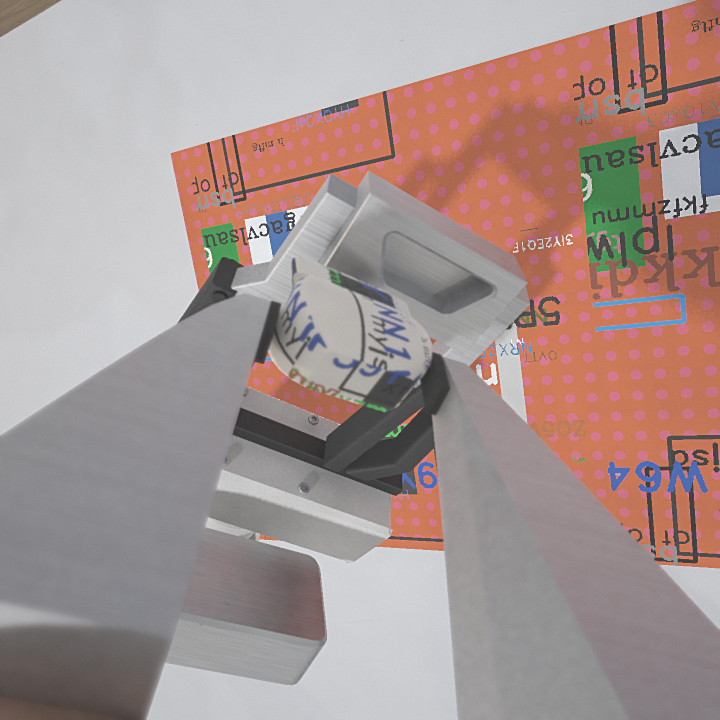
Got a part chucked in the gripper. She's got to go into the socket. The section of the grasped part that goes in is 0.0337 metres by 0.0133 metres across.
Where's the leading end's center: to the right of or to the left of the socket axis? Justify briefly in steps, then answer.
Leading end at (338, 287), socket at (430, 282)
Gap along the axis ≈ 6.2 mm
Pushed straight in, it lands at (338, 276)
Its miss has a component of 90.4 px to the left
Scale that way ≈ 3.63 px/mm
Offset = 90.4 / 3.63 = 24.9 mm
Final answer: left
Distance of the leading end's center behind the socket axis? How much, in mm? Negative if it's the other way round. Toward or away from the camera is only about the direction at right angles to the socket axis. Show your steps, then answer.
Leading end at (338, 287), socket at (430, 282)
Gap along the axis ≈ 6.2 mm
Pushed straight in, it lands at (338, 276)
Its miss has a component of 16.8 px toward the viewer
Scale that way ≈ 3.14 px/mm
Offset = 16.8 / 3.14 = 5.4 mm
Final answer: -5.4
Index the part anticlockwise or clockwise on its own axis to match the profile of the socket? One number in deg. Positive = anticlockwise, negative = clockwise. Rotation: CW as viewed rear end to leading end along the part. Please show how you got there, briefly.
Across its leading end, its midline runs from (301, 272) to (373, 301)
Matched to the socket, that would run from (301, 272) to (373, 302)
So it's rolled about 0°
Final answer: 0
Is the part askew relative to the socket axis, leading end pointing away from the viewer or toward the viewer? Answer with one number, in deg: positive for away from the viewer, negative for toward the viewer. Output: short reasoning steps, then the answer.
If it were straight, the part would be seen about 31° from end-on
It's seen about 35° from end-on
Its rear end leans 35 - 31 = 4° away from the viewer, so its leading end points toward the viewer
Final answer: -4
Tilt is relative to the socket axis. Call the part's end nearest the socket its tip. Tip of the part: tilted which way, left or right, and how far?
7° to the left
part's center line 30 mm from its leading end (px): (355, 362)
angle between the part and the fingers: 14°
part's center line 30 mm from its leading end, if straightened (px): (337, 357)
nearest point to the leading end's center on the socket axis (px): (433, 294)
